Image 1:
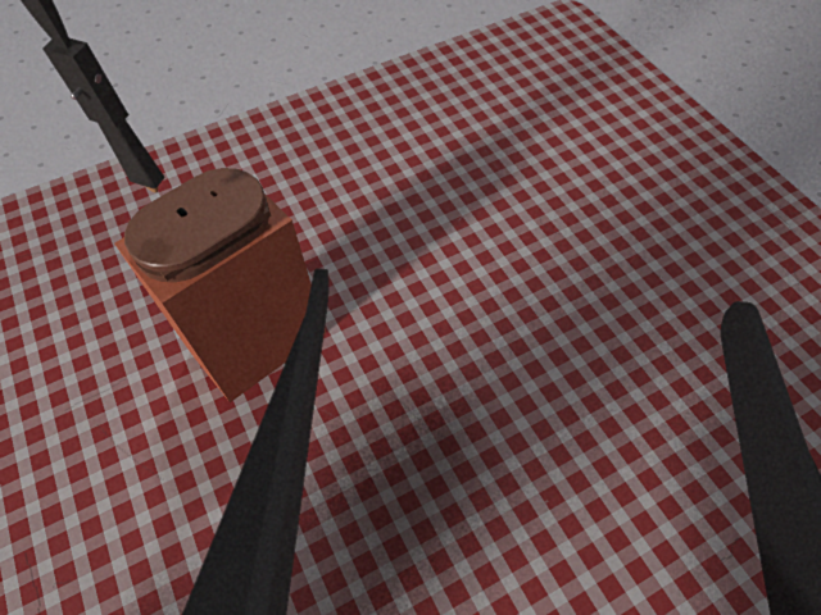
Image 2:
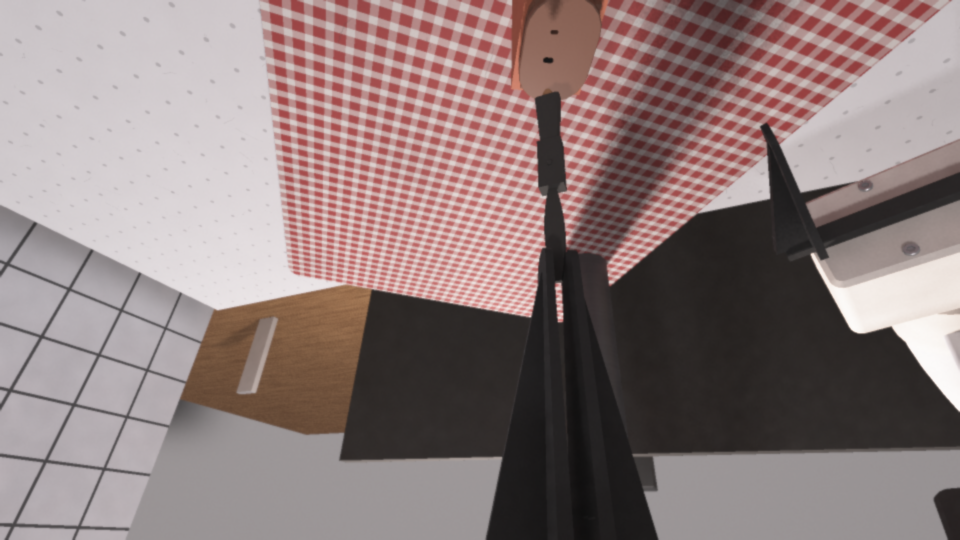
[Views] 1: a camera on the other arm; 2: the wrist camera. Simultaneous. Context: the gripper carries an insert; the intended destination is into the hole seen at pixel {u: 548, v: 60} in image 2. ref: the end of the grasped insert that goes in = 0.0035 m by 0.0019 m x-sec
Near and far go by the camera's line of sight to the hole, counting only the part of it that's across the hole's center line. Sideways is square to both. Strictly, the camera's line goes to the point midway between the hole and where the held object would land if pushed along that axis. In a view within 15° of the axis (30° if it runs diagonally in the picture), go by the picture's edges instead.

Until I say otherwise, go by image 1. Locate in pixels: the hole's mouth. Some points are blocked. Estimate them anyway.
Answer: (182, 212)

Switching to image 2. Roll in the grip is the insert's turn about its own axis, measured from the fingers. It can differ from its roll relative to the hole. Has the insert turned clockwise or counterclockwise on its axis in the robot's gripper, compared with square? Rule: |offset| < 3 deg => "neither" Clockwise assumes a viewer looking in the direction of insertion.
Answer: counterclockwise

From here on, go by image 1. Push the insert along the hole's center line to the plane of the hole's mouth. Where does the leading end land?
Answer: (170, 219)

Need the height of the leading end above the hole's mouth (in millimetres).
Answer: 11.5 mm

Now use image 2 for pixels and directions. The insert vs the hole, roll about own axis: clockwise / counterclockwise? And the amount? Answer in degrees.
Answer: counterclockwise, 26 deg

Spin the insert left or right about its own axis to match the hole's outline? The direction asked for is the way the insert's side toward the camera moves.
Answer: right

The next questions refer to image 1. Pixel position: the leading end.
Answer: (155, 191)

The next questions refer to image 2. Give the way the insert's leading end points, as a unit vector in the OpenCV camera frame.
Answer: [0.04, -0.88, 0.48]

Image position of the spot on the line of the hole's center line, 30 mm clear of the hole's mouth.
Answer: (551, 115)

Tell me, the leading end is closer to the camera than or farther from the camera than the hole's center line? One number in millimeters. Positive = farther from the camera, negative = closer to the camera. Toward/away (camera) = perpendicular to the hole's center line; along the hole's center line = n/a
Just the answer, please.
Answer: +3.7

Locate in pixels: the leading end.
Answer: (547, 89)

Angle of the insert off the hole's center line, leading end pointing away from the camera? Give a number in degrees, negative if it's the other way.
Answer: -2

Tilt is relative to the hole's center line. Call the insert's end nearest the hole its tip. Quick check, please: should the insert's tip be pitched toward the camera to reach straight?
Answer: No

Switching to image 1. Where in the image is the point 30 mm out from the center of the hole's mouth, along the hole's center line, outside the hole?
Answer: (140, 131)

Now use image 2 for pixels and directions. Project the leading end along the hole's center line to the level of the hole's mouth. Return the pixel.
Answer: (546, 69)

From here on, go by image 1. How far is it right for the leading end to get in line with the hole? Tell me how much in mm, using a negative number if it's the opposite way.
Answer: +3.7

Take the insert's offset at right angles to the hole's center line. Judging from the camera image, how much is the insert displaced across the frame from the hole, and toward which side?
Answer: 3.7 mm toward the left
